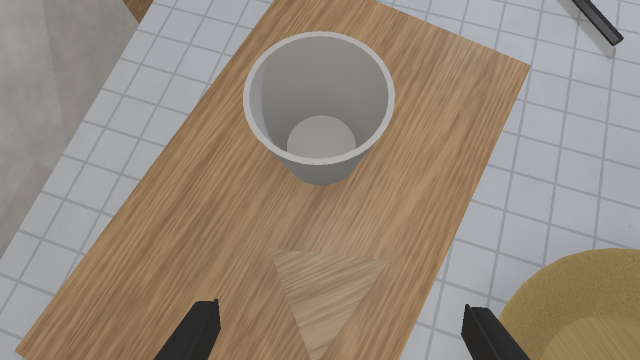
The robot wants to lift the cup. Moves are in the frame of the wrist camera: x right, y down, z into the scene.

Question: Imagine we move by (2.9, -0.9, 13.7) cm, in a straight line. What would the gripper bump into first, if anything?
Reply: Nothing

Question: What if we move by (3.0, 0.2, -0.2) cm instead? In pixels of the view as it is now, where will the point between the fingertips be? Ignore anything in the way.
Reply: (456, 328)
